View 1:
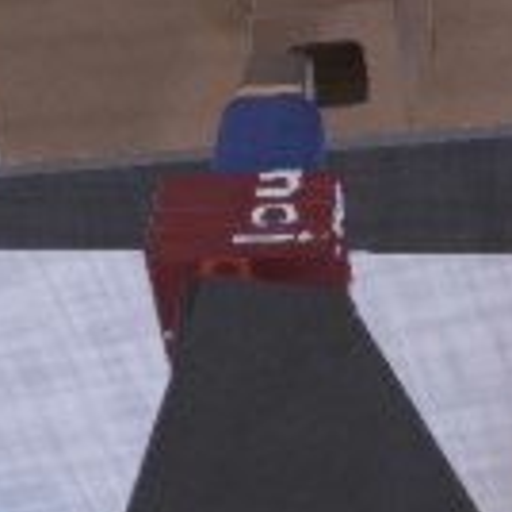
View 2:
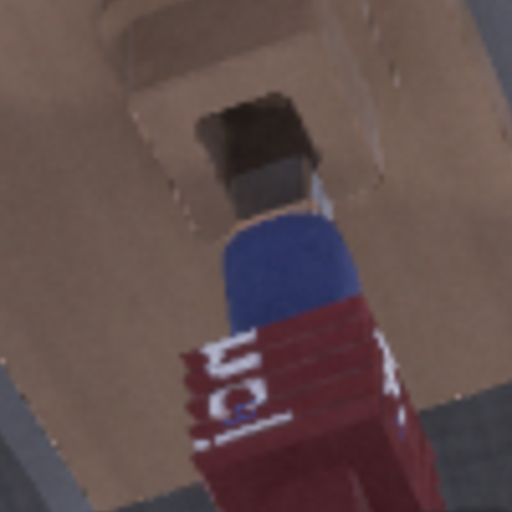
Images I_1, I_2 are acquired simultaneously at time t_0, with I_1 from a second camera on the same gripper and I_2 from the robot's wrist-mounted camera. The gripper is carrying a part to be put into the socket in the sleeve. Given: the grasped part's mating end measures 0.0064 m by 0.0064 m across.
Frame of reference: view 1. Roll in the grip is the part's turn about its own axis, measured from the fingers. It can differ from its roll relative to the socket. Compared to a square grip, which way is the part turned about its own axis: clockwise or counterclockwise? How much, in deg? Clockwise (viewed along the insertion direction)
Counterclockwise, 18°
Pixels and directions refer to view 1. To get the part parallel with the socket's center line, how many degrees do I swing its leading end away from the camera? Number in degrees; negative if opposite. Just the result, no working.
3
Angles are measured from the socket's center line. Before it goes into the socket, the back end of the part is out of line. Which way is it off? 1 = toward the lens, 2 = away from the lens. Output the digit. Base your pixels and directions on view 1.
2
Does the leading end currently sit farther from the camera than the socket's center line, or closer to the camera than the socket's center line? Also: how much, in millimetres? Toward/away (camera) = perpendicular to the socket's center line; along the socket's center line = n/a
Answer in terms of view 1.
Farther, 1.2 mm
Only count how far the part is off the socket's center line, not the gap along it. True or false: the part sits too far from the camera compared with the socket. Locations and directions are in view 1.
True
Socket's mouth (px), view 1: (329, 75)
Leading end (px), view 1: (281, 80)
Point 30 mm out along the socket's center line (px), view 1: (302, 259)
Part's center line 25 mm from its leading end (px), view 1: (255, 239)
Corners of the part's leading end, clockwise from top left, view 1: (244, 54), (309, 50), (317, 105), (253, 108)
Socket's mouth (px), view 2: (257, 144)
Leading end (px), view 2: (280, 196)
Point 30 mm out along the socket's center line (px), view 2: (275, 424)
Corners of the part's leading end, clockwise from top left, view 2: (223, 178), (306, 149), (335, 215), (254, 242)
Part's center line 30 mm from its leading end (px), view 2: (320, 471)
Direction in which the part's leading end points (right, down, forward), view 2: [-0.11, -0.68, 0.72]
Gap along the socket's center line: 0.3 mm
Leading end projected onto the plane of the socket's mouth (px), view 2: (280, 194)
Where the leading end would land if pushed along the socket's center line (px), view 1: (281, 78)
